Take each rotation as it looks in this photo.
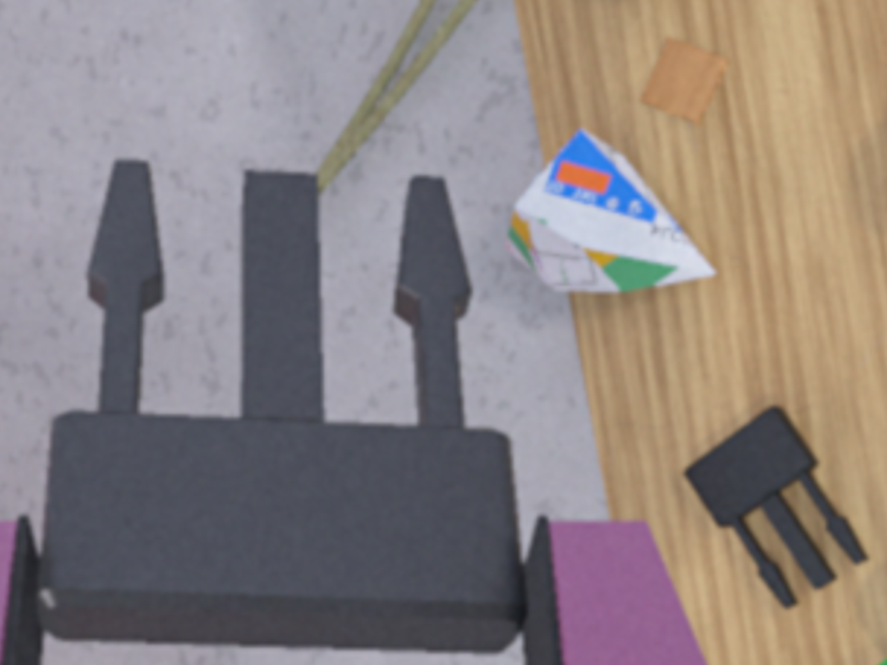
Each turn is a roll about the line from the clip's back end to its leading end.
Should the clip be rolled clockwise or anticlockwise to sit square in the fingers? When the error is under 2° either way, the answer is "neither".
Anticlockwise
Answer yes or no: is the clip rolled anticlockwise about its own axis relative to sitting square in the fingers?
No
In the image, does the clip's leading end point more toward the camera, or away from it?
Away
